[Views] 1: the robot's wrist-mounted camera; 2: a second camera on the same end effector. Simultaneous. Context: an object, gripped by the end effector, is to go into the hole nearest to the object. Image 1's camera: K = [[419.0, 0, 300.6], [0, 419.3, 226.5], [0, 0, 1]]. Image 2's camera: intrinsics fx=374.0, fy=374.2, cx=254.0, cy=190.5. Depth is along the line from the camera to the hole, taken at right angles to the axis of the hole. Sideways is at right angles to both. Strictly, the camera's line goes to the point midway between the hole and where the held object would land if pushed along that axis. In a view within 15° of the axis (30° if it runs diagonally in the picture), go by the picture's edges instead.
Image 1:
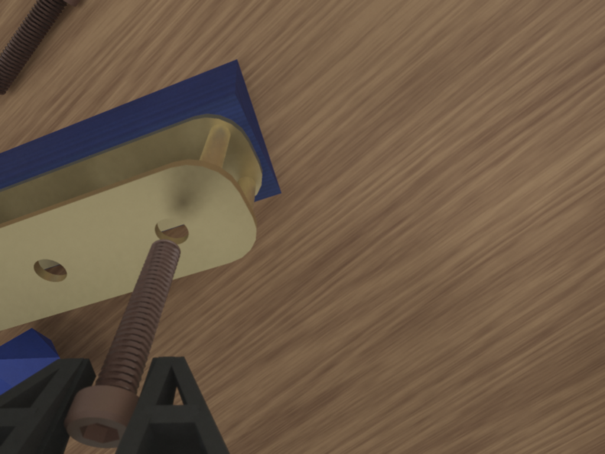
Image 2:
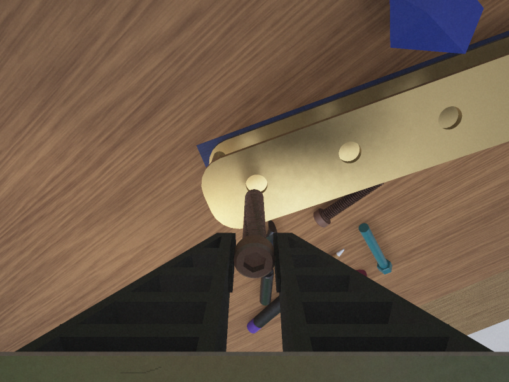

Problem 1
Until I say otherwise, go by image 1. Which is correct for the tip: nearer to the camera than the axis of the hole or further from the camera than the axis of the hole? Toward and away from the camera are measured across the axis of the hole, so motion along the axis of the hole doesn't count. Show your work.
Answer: Image 1: tip at (166, 249), hole at (171, 231)
Image 2: tip at (254, 197), hole at (256, 184)
Let g be the gap along the axis, d the offset away from image 1's camera, and s the offset to the right in image 1
s ≈ 0.2 mm
In image 1 it looks 3.7 mm out along the axis: 0.65 g + 0.76 d = 3.7
In image 2 it looks 3.9 mm out along the axis: 0.36 g - 0.84 d - 0.41 s = 3.9
Solving: g = 7.5 mm, d = -1.5 mm
Final answer: Nearer
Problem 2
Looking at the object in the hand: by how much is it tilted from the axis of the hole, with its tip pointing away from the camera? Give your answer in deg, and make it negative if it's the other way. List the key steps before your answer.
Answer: If it were straight, the object would be seen about 43° from end-on
It's seen about 43° from end-on
Its tail end leans 43 - 43 = 0°
Final answer: 0
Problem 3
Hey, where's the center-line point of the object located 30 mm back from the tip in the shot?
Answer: (117, 386)
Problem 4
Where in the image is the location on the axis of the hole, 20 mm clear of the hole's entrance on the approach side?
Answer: (146, 301)
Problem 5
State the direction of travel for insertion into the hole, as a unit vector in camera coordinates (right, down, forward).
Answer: [-0.02, -0.61, 0.80]
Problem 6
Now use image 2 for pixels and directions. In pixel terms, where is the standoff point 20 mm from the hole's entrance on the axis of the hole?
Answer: (257, 210)
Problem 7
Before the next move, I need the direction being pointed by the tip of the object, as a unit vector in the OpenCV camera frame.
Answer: [0.00, -0.38, 0.93]
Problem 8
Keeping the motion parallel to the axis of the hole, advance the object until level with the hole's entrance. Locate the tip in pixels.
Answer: (254, 188)
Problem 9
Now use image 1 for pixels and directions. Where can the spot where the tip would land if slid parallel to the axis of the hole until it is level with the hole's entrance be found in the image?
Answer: (174, 227)
